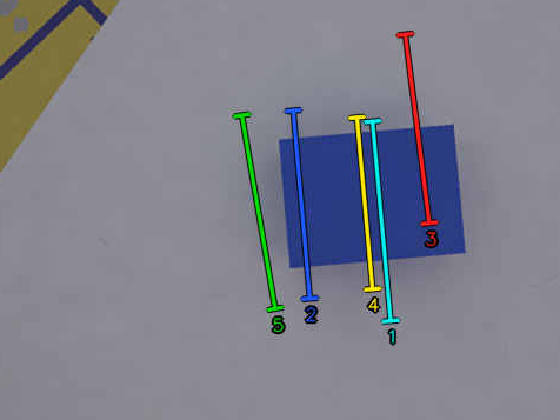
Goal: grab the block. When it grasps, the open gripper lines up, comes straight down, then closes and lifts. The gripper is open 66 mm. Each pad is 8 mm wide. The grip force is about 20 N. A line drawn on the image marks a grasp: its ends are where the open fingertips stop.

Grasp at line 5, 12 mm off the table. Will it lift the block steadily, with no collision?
No
